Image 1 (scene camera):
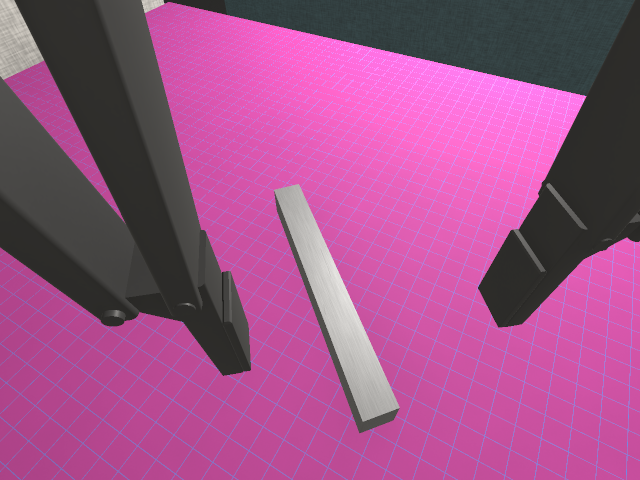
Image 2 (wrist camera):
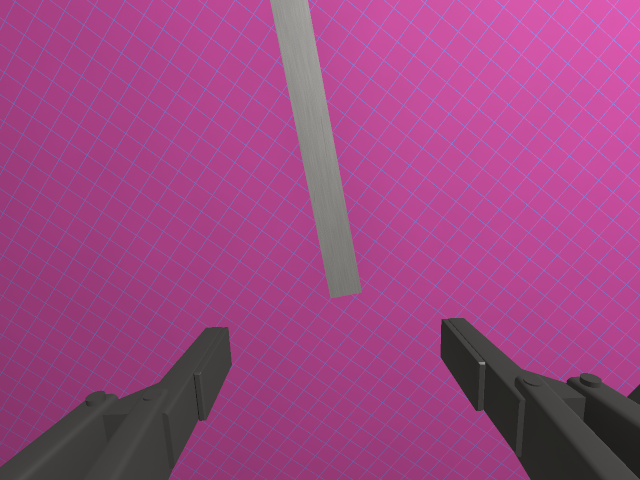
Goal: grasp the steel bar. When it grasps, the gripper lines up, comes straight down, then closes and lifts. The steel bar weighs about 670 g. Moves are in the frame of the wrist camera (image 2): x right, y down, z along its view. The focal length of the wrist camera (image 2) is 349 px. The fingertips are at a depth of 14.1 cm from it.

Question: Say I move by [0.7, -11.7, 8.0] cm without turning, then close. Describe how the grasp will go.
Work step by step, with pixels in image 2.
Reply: Open fingertips: [273, 123] and [407, 118]
Their height above the table: 0.5 cm
Way in: clear.
The fingers overlap it by 1.9 cm from their tips.
Width at the pads: 2.0 cm
Once gripped, the pads press on it head-on.
Weight: about 670 g
Center of mass: [319, 156], 2.2 cm horizontally from the middle of where it's gripped
The pads can hold that.
Answer: It's held firmly, and lifts cleanly.

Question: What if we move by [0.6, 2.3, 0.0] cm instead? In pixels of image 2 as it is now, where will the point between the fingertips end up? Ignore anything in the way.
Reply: [350, 399]
